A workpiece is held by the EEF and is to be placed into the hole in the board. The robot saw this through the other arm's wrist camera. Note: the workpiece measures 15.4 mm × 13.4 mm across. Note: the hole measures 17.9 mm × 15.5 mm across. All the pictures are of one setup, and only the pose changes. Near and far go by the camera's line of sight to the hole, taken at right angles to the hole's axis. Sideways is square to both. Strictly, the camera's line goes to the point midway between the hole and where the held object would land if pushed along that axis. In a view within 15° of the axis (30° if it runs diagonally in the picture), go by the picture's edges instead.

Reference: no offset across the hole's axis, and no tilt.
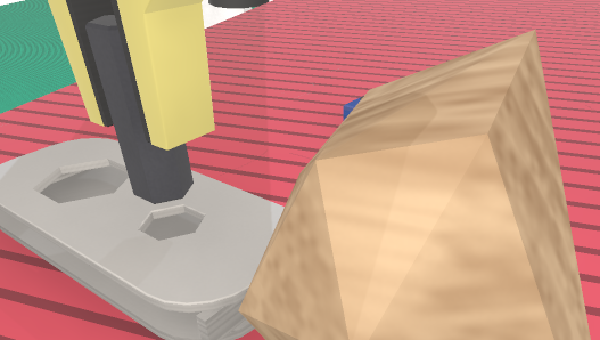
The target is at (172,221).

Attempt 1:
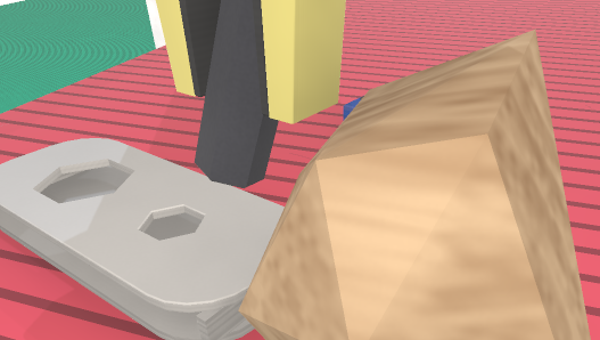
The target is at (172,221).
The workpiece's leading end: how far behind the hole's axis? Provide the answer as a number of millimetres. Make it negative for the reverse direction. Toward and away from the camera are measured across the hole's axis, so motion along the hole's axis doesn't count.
-20.9
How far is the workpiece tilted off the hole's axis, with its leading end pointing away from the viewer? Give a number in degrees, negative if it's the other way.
0
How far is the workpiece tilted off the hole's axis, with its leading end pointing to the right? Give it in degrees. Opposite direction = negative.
-18
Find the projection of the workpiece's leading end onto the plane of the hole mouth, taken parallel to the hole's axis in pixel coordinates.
(240,253)

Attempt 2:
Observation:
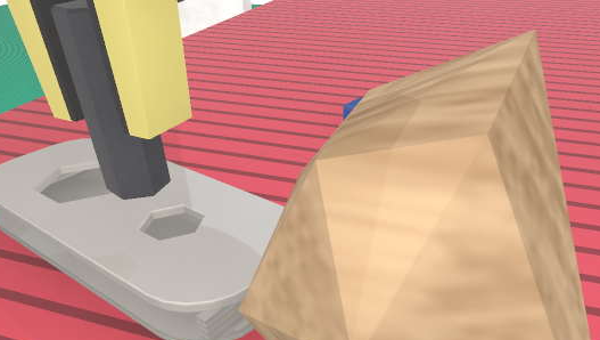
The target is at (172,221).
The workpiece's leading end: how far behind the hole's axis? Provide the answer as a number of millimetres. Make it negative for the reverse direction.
-2.3
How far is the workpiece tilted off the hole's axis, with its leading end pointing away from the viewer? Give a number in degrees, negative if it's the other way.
-1
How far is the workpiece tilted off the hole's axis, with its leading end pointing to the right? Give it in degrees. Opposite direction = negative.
0
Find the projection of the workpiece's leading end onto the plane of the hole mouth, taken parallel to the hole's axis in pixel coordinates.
(151,230)

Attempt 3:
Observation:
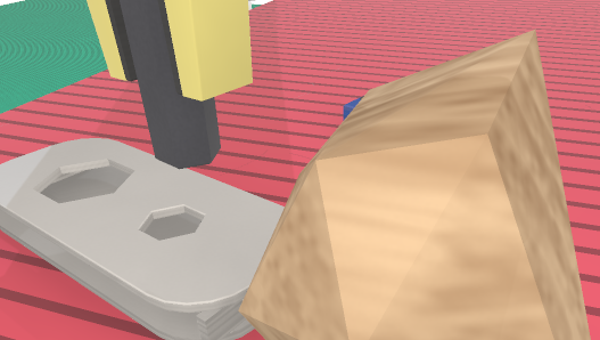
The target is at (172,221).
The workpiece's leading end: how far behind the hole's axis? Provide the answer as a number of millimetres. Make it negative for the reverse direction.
-8.9
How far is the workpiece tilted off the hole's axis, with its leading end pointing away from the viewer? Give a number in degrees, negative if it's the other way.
2
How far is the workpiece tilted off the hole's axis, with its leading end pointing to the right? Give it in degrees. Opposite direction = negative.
-1
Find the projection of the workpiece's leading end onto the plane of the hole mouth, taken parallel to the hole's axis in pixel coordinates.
(204,233)

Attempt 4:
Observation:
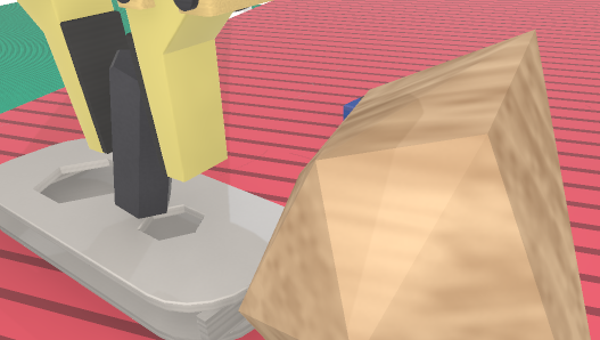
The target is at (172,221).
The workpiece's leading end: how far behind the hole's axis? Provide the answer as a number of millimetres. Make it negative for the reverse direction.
6.9
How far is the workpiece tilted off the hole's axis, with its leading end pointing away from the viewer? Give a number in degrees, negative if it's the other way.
18
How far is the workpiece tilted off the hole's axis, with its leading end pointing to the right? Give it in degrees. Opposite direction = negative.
-12
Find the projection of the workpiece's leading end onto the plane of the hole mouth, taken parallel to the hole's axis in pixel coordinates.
(147,213)

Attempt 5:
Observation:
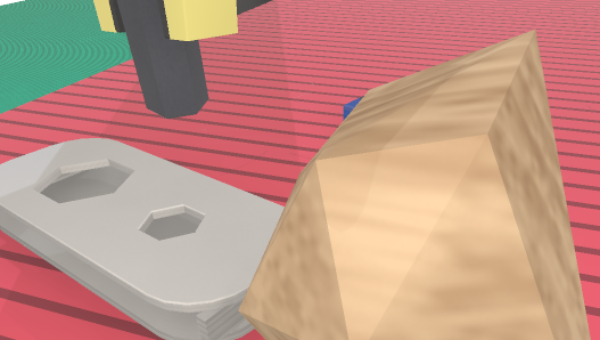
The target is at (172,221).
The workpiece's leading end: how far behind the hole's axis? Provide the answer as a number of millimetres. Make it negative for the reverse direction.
6.1
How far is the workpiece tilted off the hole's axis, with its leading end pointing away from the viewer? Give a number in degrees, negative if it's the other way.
6
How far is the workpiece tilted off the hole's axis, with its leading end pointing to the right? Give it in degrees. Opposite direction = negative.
2
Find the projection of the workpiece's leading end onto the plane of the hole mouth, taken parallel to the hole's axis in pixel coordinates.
(198,205)

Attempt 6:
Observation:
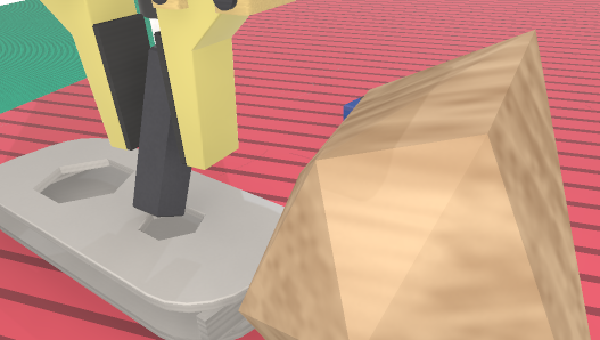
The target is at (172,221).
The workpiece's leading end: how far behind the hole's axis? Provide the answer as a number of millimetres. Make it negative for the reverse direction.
4.4
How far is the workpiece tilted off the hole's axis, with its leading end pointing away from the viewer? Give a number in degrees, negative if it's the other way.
-5
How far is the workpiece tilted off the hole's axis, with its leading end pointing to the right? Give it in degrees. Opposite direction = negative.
-19
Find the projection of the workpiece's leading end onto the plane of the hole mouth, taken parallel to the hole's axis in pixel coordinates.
(161,215)

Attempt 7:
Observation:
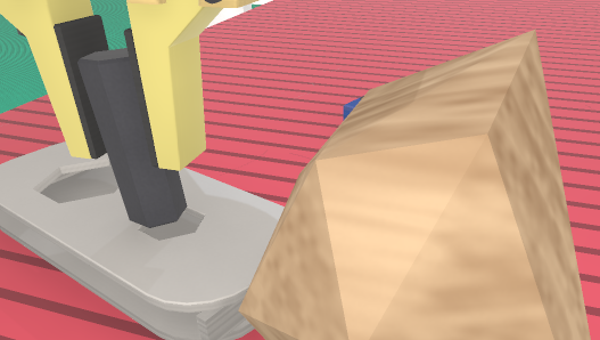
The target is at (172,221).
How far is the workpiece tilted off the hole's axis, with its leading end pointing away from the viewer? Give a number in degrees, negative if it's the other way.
-4
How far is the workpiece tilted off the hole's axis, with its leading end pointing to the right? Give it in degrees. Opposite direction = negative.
1
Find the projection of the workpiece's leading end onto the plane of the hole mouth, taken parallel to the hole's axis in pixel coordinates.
(161,222)
